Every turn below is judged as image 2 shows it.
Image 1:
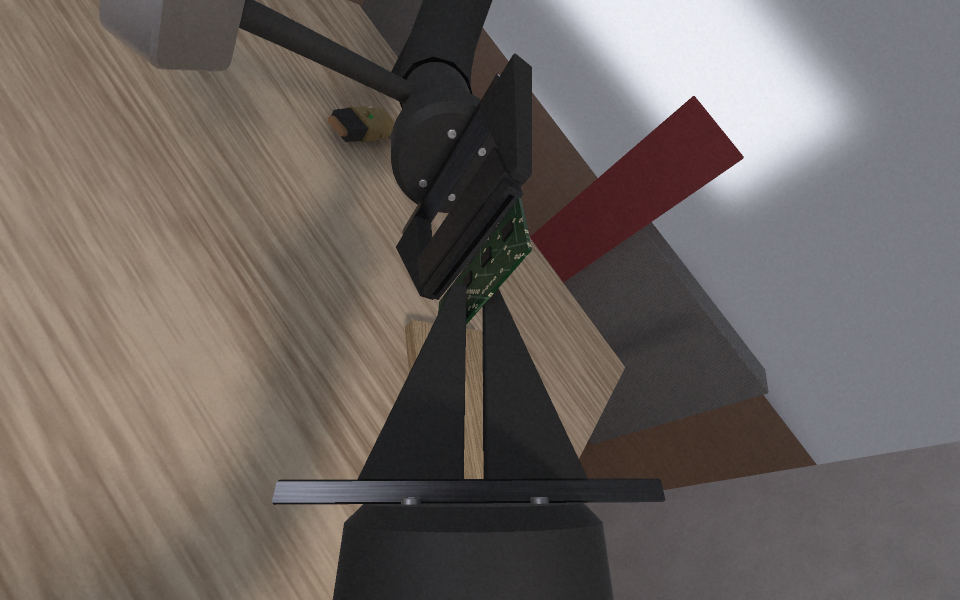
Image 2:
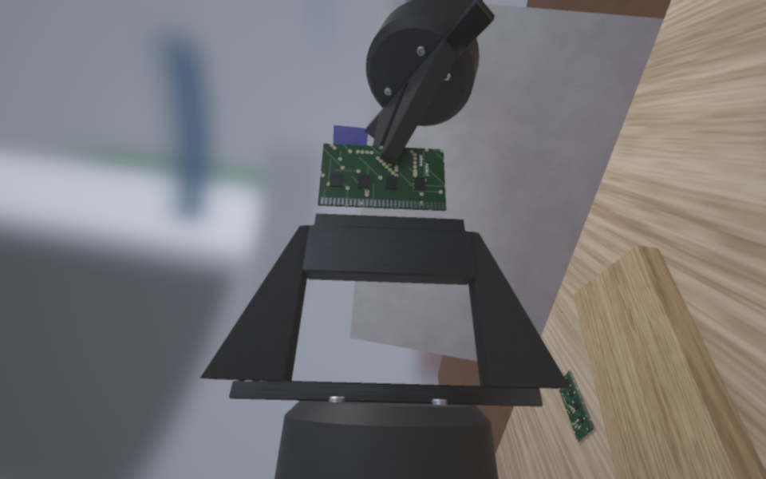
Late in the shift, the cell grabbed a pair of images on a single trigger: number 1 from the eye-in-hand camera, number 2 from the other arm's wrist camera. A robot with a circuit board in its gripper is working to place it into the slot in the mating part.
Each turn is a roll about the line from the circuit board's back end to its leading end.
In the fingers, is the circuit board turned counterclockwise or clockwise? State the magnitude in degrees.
counterclockwise, 29°
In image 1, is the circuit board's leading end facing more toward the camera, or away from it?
away
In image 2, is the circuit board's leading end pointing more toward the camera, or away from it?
toward
